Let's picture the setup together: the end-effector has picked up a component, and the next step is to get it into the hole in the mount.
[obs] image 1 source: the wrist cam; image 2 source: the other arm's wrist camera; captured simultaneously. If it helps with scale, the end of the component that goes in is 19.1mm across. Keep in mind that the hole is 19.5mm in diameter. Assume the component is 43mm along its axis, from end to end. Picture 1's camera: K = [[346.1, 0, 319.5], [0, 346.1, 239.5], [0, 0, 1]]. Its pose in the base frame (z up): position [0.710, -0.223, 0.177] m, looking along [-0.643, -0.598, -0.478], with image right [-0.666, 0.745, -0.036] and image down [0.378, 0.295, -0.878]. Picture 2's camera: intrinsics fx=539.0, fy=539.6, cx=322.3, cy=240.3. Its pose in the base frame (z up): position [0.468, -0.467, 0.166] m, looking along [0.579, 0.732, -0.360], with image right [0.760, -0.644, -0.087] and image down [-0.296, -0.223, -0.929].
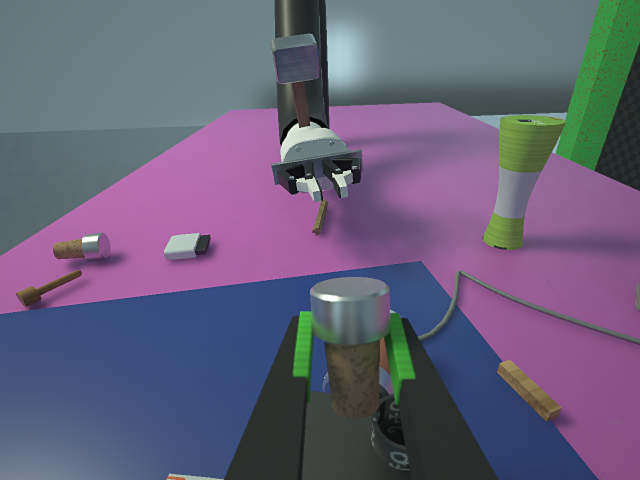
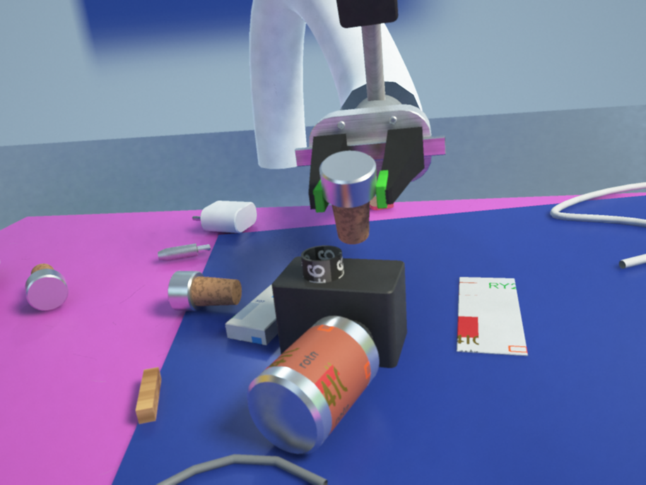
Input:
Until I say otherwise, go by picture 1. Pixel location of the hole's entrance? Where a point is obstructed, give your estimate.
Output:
[402, 419]

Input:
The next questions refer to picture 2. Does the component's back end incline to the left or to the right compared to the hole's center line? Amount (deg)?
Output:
1 deg left

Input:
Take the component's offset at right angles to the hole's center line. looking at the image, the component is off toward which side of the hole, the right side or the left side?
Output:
the right side

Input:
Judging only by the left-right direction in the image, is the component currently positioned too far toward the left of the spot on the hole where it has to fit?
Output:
No

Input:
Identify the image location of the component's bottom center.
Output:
[353, 233]

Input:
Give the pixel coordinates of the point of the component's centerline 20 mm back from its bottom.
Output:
[350, 203]

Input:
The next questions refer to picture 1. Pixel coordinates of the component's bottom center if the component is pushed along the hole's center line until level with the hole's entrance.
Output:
[354, 422]

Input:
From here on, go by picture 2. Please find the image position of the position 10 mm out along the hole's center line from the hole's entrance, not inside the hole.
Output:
[319, 235]

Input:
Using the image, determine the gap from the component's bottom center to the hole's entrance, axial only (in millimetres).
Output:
10.3

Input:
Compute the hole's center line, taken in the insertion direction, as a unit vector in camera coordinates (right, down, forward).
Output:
[0.09, 0.93, 0.36]

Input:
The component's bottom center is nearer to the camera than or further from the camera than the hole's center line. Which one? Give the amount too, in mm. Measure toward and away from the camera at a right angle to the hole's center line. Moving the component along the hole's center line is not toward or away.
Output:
2.0 mm nearer

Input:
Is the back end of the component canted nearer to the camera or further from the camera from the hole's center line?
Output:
nearer

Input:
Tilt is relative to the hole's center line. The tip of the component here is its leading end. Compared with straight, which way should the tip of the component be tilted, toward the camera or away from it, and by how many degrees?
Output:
Toward the camera, 21°

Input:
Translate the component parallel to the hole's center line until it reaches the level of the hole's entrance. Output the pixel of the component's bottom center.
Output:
[354, 251]

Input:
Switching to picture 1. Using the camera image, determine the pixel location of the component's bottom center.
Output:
[355, 404]

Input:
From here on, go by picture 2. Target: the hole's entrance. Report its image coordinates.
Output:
[321, 253]

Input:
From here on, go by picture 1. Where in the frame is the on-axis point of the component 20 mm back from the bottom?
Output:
[352, 350]

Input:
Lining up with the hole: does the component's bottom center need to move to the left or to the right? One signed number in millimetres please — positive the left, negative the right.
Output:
-17.3

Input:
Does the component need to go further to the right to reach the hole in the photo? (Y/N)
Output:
Y
